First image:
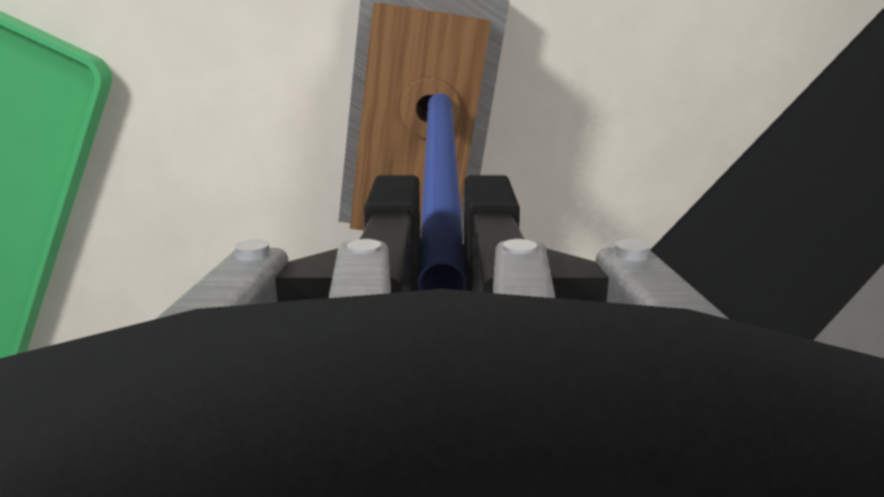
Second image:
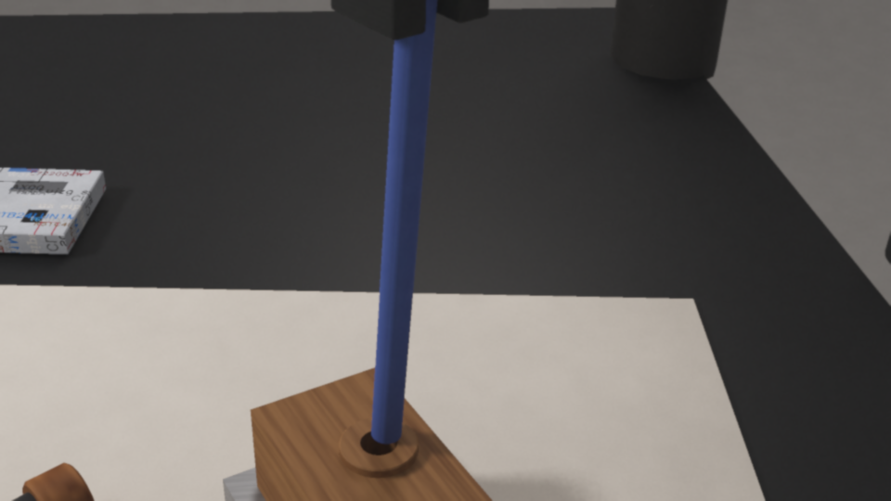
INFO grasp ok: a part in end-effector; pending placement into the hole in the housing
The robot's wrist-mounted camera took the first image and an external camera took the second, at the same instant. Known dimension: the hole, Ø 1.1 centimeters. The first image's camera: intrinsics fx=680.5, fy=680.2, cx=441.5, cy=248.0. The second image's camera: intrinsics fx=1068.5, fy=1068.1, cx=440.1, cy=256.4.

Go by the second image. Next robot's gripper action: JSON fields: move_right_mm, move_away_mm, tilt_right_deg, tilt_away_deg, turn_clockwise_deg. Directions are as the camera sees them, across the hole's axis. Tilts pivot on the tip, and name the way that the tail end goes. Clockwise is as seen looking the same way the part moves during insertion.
{"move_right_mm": -2.2, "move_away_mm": -3.6, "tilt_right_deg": -3, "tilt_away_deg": 3, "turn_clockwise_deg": 0}
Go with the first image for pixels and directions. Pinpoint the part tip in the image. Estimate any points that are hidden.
(440, 105)
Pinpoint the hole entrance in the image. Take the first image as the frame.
(429, 108)
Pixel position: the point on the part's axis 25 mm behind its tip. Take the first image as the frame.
(440, 120)
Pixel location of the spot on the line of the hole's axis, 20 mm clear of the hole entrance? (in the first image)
(428, 117)
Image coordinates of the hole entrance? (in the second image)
(378, 442)
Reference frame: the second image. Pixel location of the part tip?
(386, 432)
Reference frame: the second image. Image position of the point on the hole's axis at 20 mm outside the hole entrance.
(378, 389)
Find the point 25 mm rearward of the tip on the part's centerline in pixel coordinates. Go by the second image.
(390, 369)
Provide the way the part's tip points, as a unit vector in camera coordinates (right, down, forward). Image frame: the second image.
[-0.08, 0.81, 0.58]
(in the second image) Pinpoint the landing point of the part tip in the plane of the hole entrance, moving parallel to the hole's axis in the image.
(386, 434)
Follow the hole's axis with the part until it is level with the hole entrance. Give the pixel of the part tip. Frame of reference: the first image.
(440, 104)
